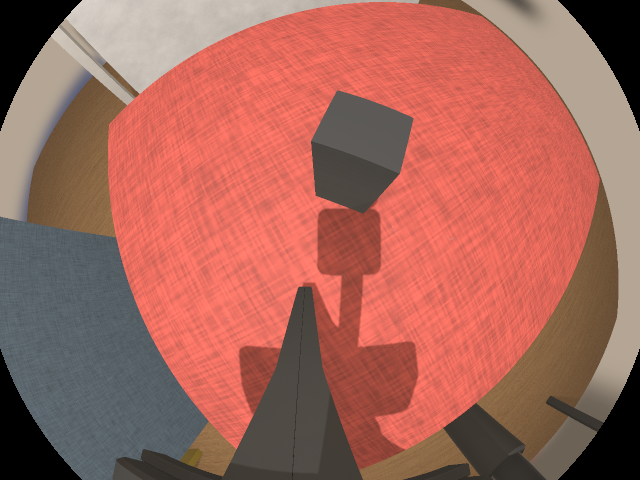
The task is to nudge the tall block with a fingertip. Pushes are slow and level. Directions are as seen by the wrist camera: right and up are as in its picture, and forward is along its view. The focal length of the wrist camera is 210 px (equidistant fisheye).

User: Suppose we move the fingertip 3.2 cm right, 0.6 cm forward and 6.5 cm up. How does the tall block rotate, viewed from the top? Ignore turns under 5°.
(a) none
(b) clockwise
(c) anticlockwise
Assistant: c
